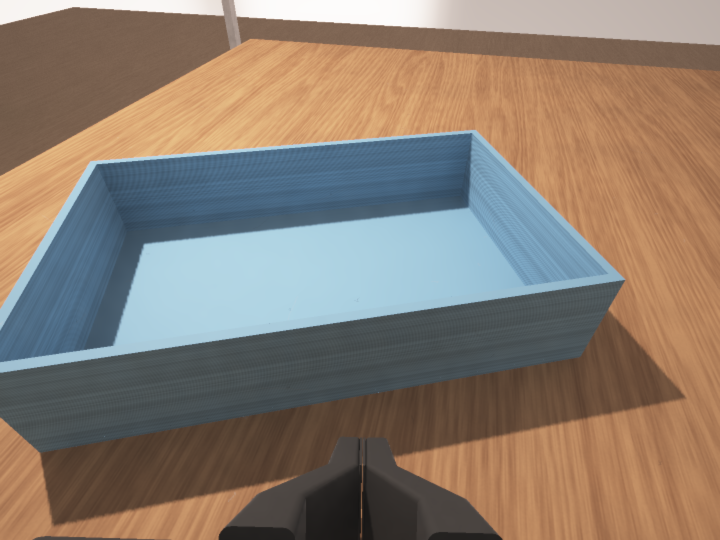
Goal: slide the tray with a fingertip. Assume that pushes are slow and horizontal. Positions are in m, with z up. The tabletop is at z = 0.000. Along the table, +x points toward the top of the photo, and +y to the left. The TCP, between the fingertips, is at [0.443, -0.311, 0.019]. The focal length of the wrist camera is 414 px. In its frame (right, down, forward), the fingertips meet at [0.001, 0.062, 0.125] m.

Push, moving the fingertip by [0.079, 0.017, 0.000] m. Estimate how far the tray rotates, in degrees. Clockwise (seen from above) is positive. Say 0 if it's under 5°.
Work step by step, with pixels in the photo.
The push goes from [362, 474] to [322, 290].
In the photo, it goes mostly up.
The center of mass is at [314, 263]. Projected to the push's height, it's at [313, 257].
The push's line passes through the center of mass.
Pushing up, through the center of mass, slides it with almost no turn.
Answer: 0
